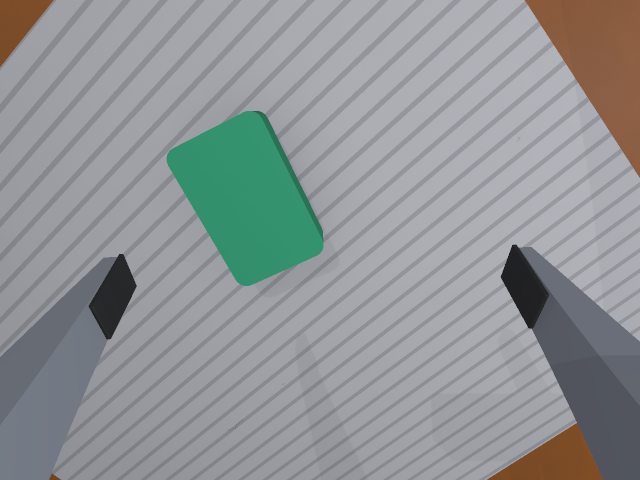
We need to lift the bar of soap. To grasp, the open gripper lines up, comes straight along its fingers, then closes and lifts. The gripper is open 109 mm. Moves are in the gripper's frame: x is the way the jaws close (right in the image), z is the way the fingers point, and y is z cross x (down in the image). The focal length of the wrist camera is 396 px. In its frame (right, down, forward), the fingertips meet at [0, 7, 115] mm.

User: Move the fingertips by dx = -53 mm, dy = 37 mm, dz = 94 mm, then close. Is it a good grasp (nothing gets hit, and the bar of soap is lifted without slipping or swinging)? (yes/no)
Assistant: yes

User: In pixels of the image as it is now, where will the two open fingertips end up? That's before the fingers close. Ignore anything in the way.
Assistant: [115, 205] and [319, 200]

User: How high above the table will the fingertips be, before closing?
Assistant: 15 mm

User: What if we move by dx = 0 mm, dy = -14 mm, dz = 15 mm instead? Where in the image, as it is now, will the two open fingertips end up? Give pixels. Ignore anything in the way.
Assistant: [133, 200] and [500, 192]

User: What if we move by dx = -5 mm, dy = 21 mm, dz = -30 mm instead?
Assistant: [95, 407] and [510, 396]

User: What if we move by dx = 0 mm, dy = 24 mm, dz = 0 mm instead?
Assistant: [153, 324] and [485, 316]

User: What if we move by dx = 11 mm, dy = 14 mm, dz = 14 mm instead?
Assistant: [190, 272] and [510, 264]

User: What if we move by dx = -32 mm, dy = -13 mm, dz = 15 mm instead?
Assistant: [26, 207] and [391, 198]

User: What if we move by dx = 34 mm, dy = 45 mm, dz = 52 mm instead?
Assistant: [273, 264] and [507, 259]
